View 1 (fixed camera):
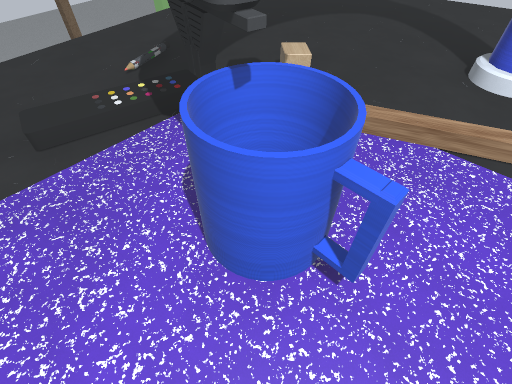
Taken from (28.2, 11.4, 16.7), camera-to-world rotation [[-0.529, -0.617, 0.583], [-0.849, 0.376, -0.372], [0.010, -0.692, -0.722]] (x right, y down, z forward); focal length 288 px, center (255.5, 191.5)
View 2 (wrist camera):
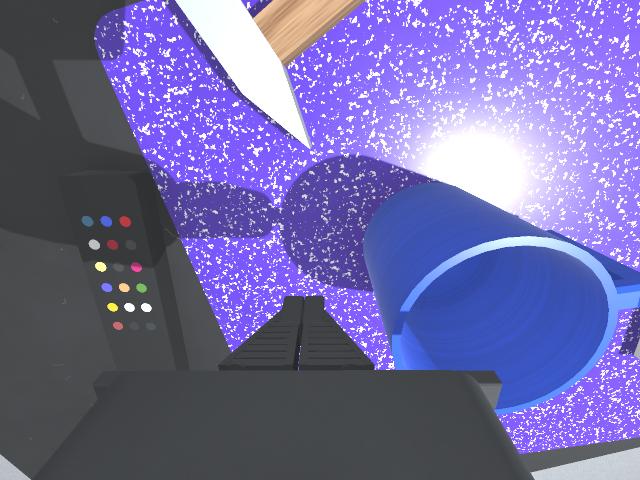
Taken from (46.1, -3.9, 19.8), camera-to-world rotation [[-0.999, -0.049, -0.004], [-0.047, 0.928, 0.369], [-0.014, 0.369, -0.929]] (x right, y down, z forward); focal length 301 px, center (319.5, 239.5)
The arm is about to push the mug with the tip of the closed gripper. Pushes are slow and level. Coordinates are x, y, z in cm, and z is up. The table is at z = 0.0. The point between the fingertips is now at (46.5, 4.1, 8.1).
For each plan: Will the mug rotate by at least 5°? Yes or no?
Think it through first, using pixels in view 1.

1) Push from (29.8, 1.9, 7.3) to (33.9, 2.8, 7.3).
Center of mass: (274, 188)
Path: (436, 242) to (345, 187)
Looking along the push, its line passes 0.1 cm right of the center of mass.
That leaves almost no lever to turn it.
Answer: No
